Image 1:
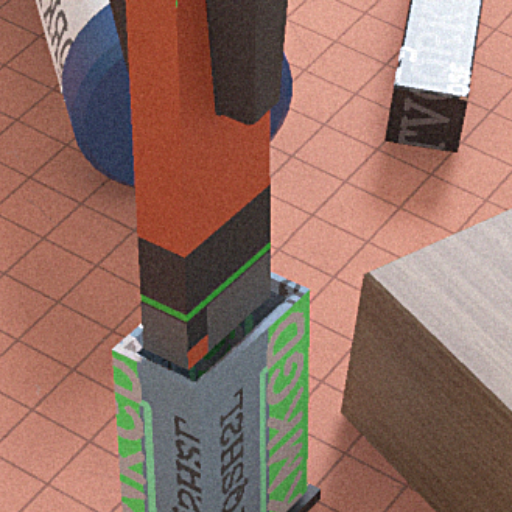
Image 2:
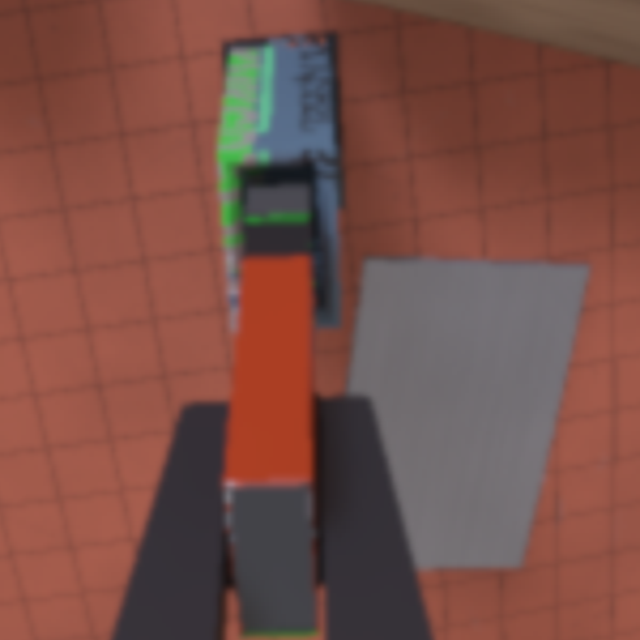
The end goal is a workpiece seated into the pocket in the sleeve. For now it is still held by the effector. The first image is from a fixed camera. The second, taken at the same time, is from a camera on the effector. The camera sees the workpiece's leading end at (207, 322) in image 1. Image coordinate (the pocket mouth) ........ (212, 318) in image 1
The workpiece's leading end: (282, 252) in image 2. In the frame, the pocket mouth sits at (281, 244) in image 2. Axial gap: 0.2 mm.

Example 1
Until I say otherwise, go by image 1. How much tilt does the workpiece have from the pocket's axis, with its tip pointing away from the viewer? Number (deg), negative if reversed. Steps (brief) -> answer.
If it were straight, the workpiece would be seen about 49° from end-on
It's seen about 49° from end-on
Its tail end leans 49 - 49 = 0°
Answer: 0

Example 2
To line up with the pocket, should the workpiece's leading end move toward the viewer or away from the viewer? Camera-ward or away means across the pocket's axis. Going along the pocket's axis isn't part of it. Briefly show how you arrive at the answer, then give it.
Image 1: tip at (207, 322), pocket at (212, 318)
Image 2: tip at (282, 252), pocket at (281, 244)
Let g be the gap along the axis, d the offset away from image 1's camera, and s the offset to the right in image 1
s ≈ -0.8 mm
In image 1 it looks -0.6 mm out along the axis: 0.76 g + 0.65 d = -0.6
In image 2 it looks 1.3 mm out along the axis: 0.45 g - 0.66 d - 0.6 s = 1.3
Solving: g = 0.2 mm, d = -1.1 mm
Answer: away
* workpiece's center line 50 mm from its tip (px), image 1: (200, 59)
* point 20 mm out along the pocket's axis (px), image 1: (209, 219)
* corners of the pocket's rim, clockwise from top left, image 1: (135, 346), (228, 265), (287, 291), (195, 375)
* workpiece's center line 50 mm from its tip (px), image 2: (277, 444)
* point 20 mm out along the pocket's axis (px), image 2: (279, 310)
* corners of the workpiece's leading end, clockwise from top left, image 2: (247, 187), (308, 184), (315, 315), (257, 317)
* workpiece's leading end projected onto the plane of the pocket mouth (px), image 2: (282, 252)
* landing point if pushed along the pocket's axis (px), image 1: (207, 323)
